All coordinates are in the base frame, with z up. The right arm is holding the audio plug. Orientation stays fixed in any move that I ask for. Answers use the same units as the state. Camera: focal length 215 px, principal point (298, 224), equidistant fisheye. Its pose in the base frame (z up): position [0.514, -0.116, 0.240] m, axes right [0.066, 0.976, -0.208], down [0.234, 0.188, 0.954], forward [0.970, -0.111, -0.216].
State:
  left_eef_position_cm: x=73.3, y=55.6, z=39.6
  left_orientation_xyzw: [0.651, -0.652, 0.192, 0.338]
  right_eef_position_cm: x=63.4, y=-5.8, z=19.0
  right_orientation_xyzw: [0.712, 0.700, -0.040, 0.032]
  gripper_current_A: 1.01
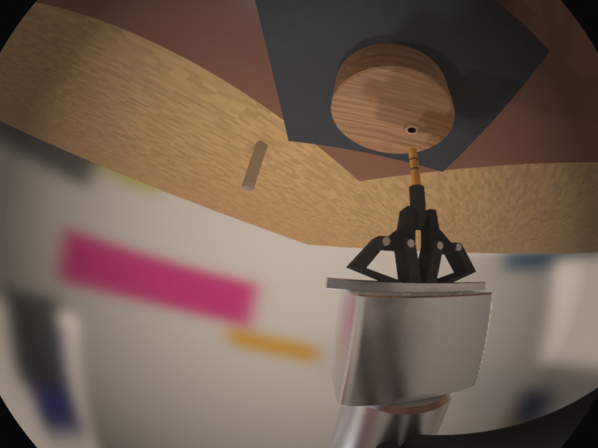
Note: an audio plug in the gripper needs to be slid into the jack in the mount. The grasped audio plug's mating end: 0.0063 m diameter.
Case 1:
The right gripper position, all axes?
x=63.4, y=-5.8, z=19.0
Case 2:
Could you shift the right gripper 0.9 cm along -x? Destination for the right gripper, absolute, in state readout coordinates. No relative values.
x=62.5, y=-5.8, z=19.0
